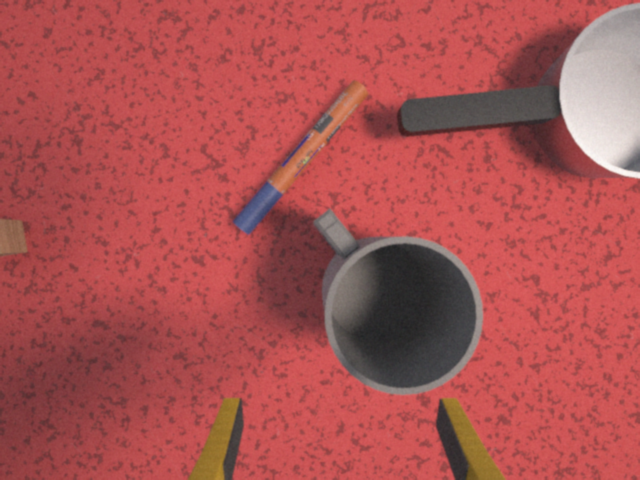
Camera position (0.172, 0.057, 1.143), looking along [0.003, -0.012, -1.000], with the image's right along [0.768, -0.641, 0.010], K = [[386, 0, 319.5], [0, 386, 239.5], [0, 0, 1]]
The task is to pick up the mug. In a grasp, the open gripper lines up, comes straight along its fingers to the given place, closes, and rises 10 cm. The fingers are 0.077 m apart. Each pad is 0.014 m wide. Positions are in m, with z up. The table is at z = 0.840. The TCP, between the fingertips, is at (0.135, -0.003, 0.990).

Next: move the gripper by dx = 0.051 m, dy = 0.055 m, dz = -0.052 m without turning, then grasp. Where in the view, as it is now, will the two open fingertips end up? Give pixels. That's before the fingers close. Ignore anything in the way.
(267, 226) and (413, 227)

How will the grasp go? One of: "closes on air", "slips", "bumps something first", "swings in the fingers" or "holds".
bumps something first

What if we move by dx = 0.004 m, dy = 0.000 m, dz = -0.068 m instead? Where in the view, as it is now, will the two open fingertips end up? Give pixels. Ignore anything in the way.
(271, 353) and (405, 353)

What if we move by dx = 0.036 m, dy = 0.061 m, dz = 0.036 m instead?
(182, 233) and (438, 234)
